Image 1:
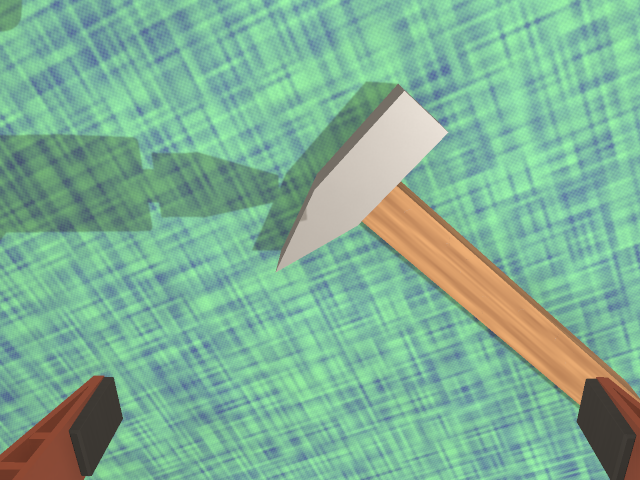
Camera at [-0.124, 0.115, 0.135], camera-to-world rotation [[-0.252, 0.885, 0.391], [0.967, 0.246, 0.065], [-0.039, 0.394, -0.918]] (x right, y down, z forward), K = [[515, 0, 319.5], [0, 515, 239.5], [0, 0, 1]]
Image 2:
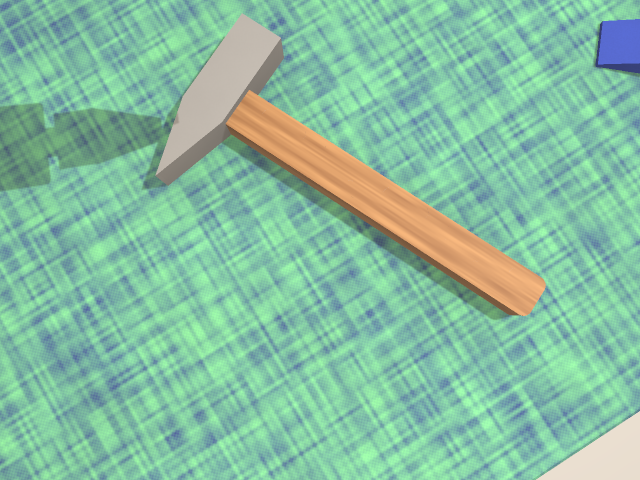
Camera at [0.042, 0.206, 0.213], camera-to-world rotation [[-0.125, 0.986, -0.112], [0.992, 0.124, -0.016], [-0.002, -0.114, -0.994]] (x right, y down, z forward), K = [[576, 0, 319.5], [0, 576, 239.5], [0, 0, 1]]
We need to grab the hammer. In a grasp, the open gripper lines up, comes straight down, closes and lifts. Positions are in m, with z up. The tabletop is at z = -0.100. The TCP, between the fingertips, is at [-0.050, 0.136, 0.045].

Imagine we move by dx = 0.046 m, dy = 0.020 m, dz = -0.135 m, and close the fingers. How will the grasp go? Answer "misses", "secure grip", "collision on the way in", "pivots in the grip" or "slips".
collision on the way in

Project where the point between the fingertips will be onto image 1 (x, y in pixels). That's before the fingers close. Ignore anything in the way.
[357, 295]

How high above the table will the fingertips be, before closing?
0.010 m

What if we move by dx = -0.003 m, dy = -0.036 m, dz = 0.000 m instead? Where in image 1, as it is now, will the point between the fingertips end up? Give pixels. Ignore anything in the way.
[187, 349]

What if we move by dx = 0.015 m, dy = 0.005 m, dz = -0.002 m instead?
[348, 445]

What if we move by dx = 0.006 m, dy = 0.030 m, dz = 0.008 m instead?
[473, 477]

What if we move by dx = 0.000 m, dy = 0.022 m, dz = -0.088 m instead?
[400, 254]
